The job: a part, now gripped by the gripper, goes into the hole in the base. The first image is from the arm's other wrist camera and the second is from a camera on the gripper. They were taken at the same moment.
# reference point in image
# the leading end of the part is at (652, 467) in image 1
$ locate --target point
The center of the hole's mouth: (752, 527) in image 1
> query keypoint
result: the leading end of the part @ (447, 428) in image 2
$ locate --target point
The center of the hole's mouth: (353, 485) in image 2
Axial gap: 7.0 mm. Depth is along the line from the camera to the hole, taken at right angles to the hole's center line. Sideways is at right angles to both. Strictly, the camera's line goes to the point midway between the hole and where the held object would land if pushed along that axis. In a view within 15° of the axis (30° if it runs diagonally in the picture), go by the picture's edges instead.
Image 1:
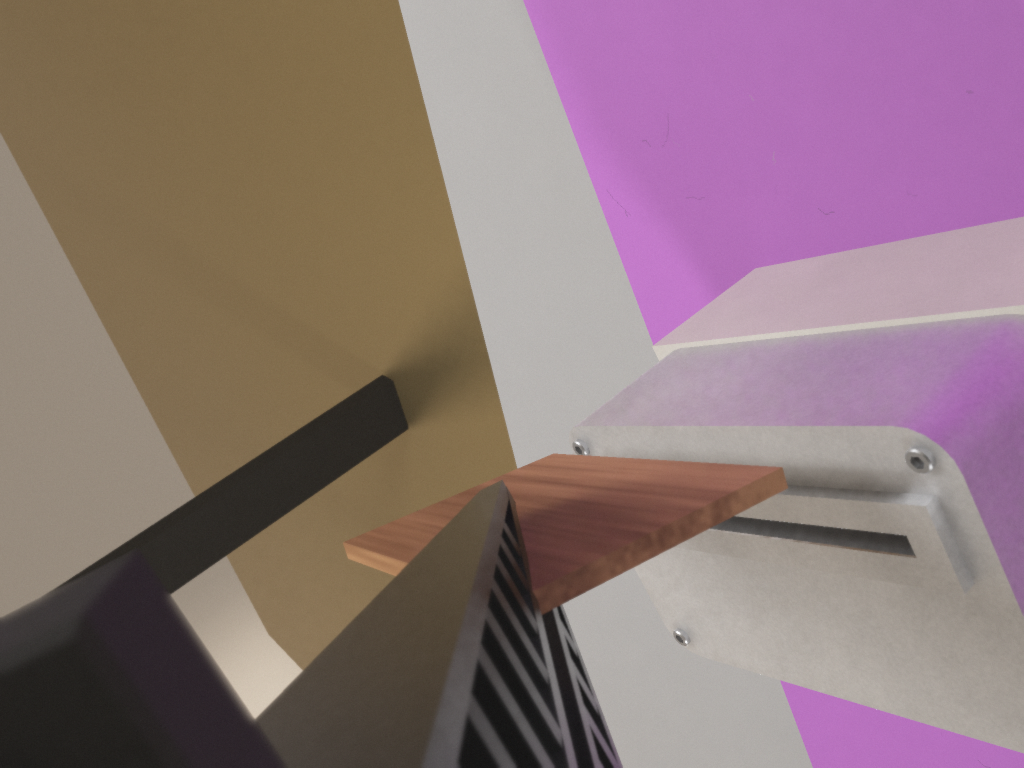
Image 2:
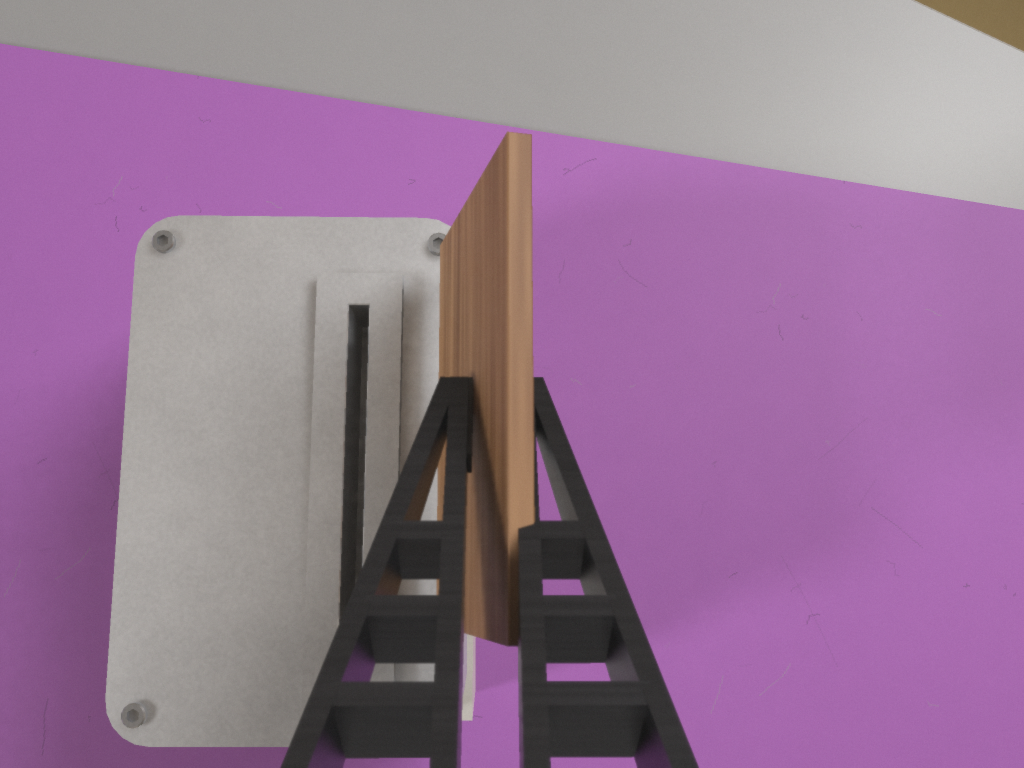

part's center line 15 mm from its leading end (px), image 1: (588, 497)
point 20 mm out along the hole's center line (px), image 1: (681, 594)
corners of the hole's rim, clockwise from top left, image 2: (348, 304), (369, 304), (358, 678), (337, 678)
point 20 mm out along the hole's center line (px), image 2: (336, 478)
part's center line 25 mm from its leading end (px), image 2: (478, 406)
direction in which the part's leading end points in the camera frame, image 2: [-0.25, 0.18, 0.95]
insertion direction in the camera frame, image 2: [-0.02, 0.16, 0.99]
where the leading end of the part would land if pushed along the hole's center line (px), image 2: (449, 433)
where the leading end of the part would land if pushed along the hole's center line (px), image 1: (677, 447)
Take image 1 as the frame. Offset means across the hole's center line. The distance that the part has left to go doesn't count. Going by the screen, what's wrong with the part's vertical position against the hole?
It's high
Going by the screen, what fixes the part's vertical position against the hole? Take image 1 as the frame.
Bring it lower
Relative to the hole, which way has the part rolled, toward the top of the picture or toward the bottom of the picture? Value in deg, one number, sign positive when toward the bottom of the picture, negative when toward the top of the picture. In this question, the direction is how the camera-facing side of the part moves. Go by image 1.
0
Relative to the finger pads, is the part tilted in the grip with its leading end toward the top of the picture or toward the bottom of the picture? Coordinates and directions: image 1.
down
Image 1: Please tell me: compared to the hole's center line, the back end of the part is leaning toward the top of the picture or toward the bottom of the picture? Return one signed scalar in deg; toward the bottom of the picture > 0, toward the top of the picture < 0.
-12
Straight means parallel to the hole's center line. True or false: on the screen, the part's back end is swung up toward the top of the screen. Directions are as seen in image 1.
True
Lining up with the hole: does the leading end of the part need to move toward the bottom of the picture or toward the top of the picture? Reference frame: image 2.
down
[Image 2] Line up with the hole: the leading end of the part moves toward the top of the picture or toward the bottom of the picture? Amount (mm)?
9.7 mm down
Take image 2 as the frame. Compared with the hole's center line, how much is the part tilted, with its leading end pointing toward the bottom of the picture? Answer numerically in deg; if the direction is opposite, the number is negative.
+1
